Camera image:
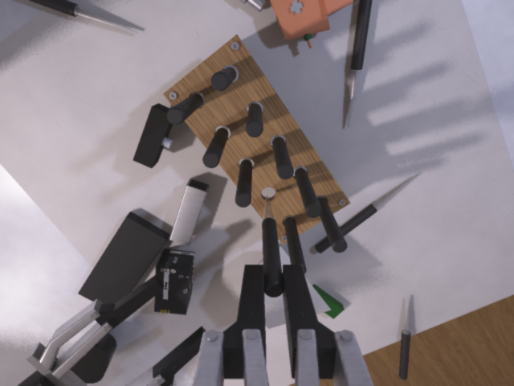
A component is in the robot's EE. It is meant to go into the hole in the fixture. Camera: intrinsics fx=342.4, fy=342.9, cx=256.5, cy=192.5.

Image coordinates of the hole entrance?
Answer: (268, 194)
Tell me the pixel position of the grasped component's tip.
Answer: (267, 196)
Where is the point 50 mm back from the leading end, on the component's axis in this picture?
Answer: (269, 224)
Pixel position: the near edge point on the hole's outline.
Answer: (268, 187)
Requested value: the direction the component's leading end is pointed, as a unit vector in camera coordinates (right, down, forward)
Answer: [0.00, -0.38, 0.93]
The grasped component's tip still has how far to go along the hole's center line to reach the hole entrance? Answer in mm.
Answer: 5 mm
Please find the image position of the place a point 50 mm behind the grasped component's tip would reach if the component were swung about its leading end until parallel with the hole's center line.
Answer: (269, 224)
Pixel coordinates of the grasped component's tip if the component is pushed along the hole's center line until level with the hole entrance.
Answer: (266, 194)
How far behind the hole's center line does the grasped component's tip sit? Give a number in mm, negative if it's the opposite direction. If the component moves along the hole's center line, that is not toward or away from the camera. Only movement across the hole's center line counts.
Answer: 0
